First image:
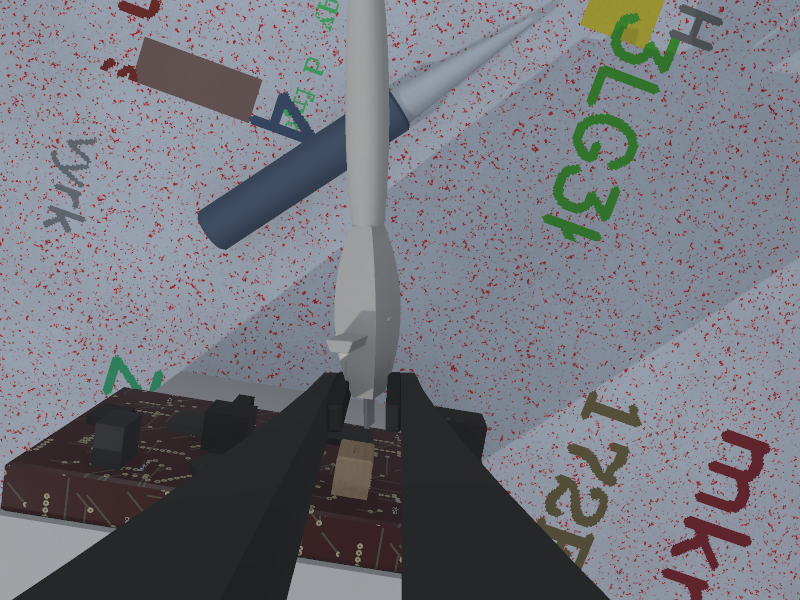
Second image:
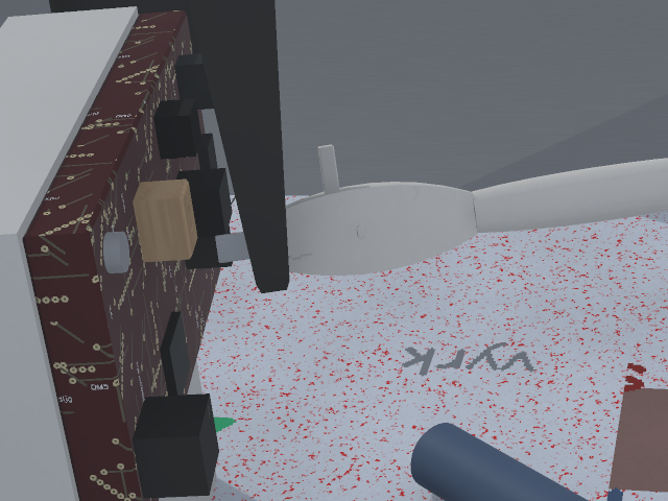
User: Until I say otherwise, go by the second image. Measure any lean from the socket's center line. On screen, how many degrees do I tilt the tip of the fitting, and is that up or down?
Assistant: 4°, up
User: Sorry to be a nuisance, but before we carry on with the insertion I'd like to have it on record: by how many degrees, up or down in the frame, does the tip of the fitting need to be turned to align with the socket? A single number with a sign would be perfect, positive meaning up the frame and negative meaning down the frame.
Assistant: +4°
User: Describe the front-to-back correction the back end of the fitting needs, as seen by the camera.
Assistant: Leaning toward the camera
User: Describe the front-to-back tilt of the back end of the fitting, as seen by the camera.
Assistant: Leaning away from the camera
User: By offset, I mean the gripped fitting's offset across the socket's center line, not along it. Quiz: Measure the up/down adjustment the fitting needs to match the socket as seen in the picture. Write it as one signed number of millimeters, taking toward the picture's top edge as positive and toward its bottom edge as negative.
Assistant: +4.5 mm
